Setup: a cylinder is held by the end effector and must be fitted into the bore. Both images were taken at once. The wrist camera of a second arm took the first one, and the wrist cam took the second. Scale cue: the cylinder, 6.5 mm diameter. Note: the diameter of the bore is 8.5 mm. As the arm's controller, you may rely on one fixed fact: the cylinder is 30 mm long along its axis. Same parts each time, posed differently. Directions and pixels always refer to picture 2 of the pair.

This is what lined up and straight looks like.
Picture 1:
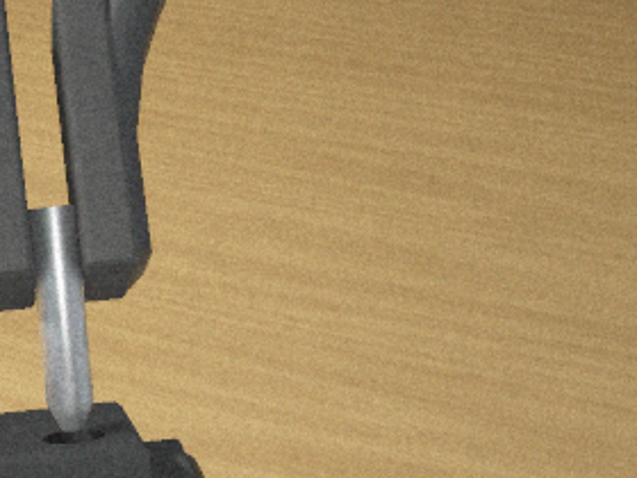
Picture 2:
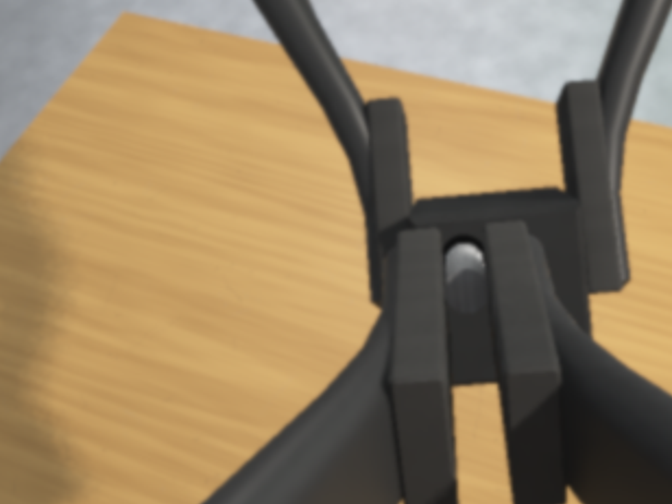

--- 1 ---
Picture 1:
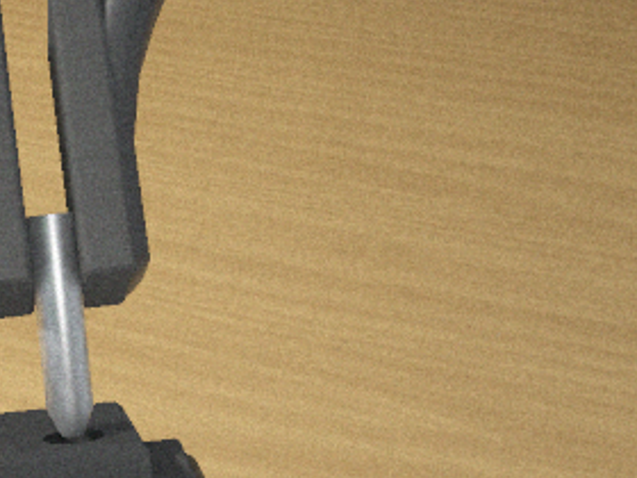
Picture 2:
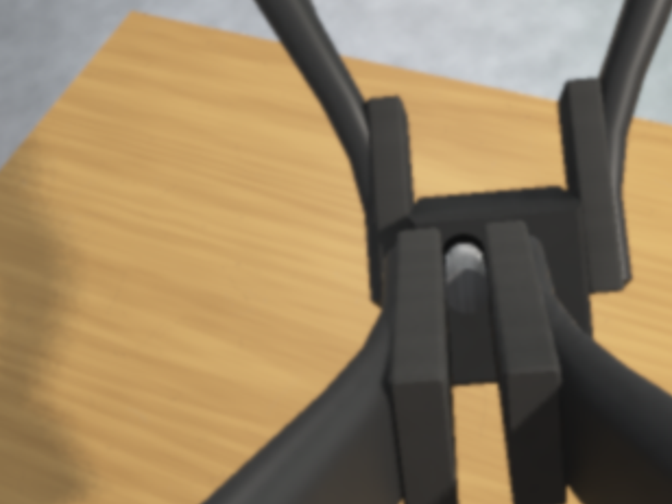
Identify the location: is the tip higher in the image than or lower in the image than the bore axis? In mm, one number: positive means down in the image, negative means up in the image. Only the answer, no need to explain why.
0
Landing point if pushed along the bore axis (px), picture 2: [463, 259]

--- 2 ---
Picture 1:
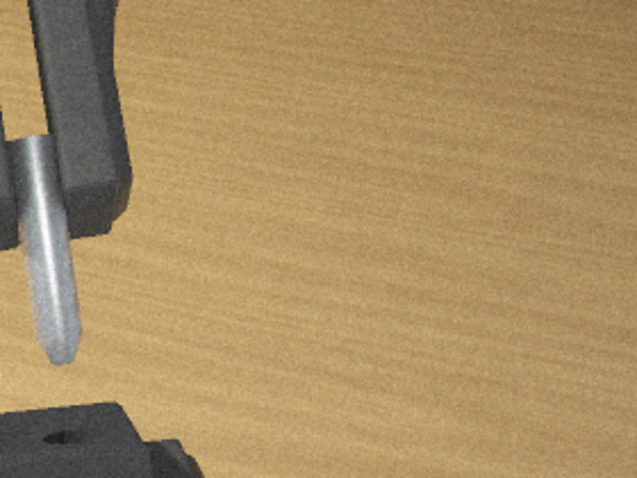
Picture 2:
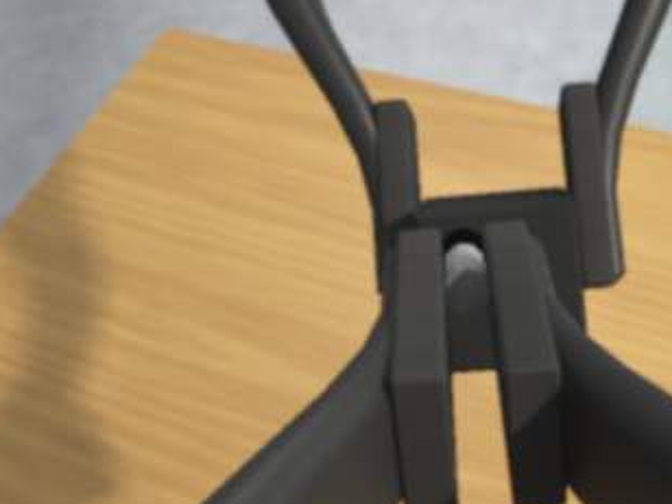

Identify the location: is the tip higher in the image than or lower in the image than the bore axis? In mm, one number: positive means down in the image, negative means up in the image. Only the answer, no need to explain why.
0
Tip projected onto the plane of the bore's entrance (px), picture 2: [465, 252]

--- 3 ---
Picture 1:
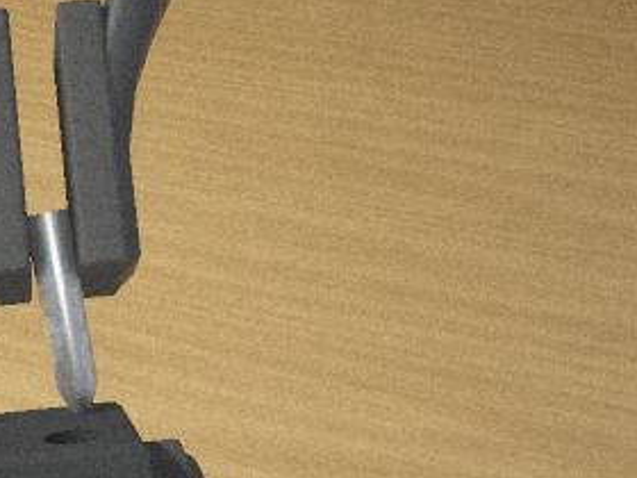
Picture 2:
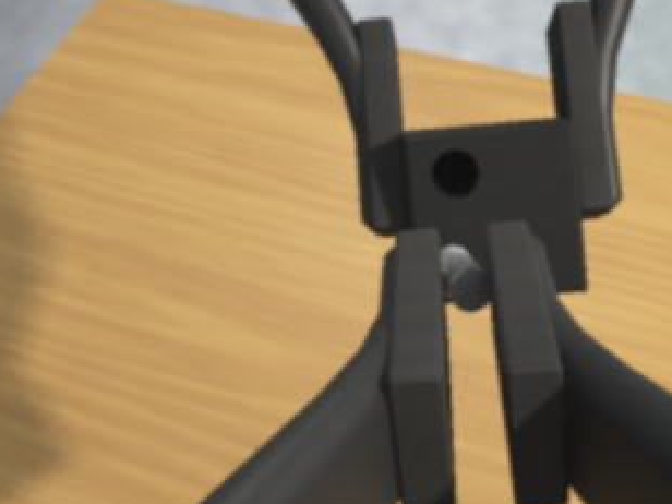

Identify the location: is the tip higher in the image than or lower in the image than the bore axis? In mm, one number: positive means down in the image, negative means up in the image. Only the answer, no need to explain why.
+15
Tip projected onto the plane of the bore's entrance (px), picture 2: [450, 260]
